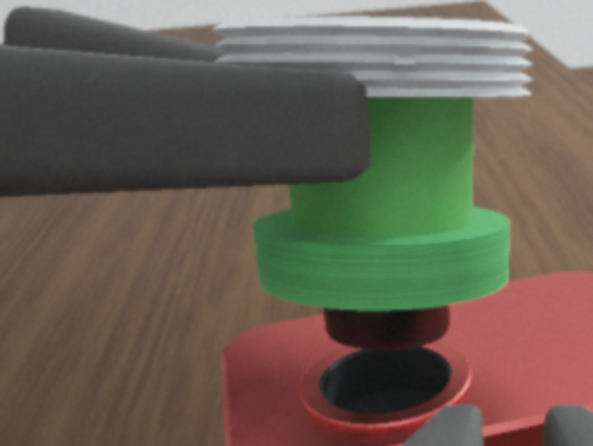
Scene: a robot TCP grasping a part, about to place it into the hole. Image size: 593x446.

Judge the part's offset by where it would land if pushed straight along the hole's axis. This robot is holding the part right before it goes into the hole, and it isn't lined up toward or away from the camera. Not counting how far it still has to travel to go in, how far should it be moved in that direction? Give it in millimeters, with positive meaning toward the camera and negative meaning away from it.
+3.5 mm

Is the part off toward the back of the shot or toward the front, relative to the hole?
Toward the back

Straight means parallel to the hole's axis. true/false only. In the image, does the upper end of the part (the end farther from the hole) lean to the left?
false

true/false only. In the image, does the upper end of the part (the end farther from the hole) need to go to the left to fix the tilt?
true

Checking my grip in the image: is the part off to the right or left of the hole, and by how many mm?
Right, 1.9 mm

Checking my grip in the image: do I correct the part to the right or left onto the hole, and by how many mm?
Left, 1.9 mm

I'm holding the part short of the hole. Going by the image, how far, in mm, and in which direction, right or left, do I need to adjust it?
1.9 mm, left

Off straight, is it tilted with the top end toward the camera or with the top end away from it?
Top away

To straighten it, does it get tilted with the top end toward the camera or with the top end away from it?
Top toward
